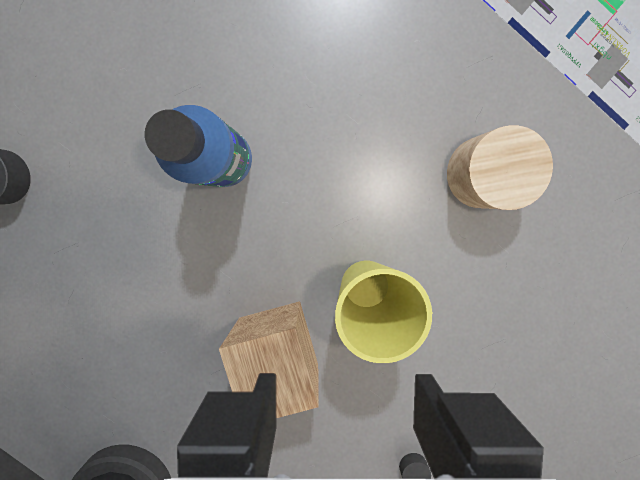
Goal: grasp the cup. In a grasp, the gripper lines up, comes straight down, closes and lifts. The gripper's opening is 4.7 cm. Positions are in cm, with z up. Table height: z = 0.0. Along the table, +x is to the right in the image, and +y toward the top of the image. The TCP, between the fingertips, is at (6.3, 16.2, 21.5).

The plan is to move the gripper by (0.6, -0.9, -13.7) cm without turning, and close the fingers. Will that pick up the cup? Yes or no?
Yes

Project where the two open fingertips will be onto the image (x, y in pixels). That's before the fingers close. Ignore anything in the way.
(305, 311) and (373, 311)

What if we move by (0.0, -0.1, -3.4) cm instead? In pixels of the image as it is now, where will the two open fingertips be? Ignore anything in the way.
(285, 362) and (393, 362)

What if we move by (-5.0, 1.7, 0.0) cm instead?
(129, 351) and (268, 352)

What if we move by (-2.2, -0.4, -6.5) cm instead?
(247, 342) and (339, 343)

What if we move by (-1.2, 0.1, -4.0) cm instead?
(259, 352) and (364, 352)

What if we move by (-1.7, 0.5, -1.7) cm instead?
(236, 364) and (357, 365)

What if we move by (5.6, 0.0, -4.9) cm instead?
(407, 345) and (506, 346)

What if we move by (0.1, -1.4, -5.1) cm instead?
(290, 373) and (388, 374)

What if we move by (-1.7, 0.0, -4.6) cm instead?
(251, 348) and (352, 348)
